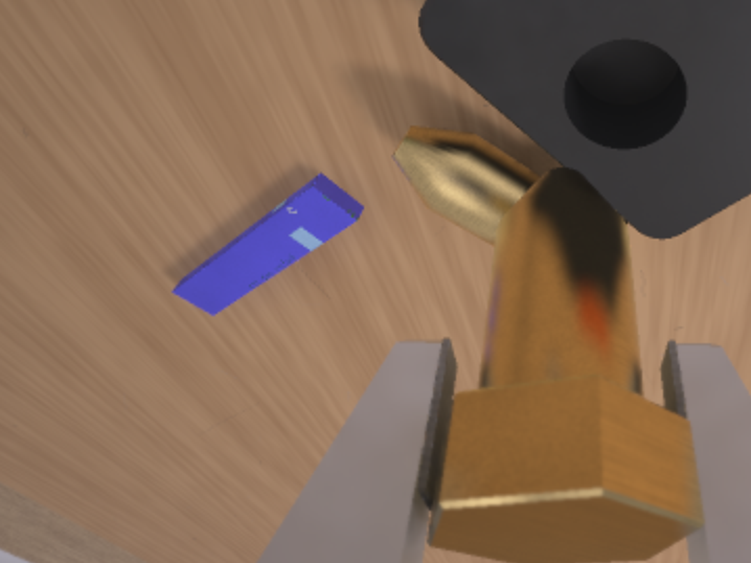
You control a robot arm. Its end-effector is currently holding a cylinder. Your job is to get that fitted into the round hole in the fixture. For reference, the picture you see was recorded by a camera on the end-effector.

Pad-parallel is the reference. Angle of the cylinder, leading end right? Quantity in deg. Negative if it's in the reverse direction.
0
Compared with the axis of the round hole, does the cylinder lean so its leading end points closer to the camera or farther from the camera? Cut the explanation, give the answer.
Closer
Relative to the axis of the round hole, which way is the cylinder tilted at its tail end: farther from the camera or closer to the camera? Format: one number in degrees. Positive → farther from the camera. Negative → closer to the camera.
5
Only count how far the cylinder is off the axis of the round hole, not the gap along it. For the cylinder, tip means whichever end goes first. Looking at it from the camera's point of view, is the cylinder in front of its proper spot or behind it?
behind
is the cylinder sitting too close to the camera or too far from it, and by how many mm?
too far from the camera, 6 mm
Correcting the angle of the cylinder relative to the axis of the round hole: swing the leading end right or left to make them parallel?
Right
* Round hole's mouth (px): (624, 98)
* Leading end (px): (563, 185)
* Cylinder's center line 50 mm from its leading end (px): (559, 450)
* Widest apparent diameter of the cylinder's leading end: 49 px
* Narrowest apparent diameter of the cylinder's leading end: 35 px
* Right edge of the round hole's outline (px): (686, 103)
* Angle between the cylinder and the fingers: 0°
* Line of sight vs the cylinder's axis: 43°
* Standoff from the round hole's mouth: 24 mm
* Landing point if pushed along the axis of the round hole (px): (572, 118)
